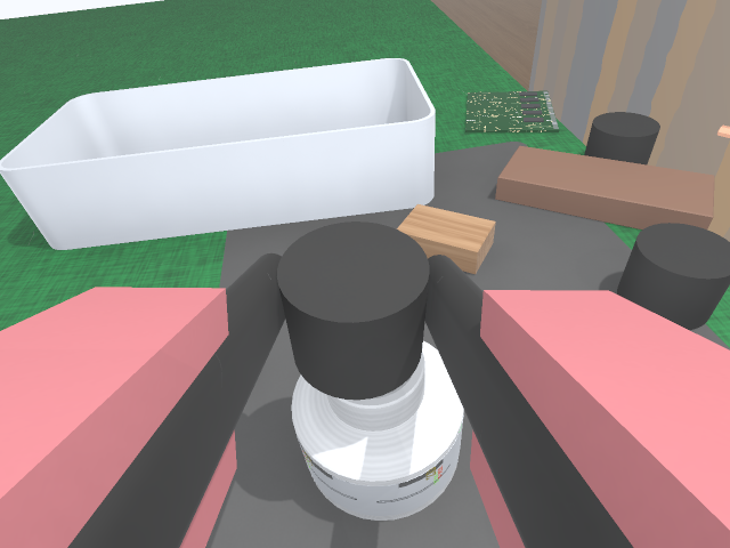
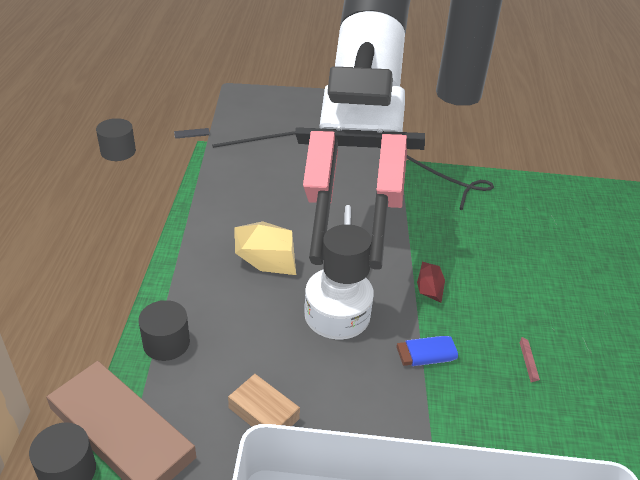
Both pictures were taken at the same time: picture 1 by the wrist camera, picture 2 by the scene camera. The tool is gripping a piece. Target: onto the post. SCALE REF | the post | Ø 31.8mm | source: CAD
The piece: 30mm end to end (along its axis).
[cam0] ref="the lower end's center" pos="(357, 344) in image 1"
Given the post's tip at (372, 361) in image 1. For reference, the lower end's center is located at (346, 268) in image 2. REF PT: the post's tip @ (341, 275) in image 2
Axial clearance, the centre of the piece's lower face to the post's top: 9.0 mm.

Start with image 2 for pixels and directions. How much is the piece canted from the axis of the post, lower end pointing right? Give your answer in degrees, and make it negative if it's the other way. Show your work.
Lower end at (346, 268)
30 mm back along its center line: (347, 239)
If it were straight, that would be at (349, 240)
The difference has a component of 2.3 px left
At about 1.28 px/mm, that's 2.3 / 1.28 = 1.8 mm
Its back end leans asin(1.8 / 30) = 3° that way, so its lower end points right
Answer: 3

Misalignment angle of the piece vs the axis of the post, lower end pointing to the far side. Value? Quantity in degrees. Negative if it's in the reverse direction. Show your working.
If it were straight, the piece would be seen about 46° from end-on
It's seen about 47° from end-on
Its back end leans 47 - 46 = 1° to the far side, so its lower end points to the near side
Answer: -1
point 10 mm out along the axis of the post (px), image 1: (369, 340)
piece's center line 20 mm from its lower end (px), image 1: (354, 295)
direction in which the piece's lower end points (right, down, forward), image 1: [0.03, 0.74, 0.67]
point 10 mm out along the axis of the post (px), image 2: (342, 266)
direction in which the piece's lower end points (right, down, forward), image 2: [0.01, 0.76, 0.65]
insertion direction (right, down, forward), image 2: [-0.05, 0.74, 0.67]
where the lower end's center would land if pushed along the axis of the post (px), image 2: (345, 276)
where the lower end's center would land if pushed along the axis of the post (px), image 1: (360, 363)

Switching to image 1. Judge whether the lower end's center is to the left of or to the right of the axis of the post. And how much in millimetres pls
3.7 mm left
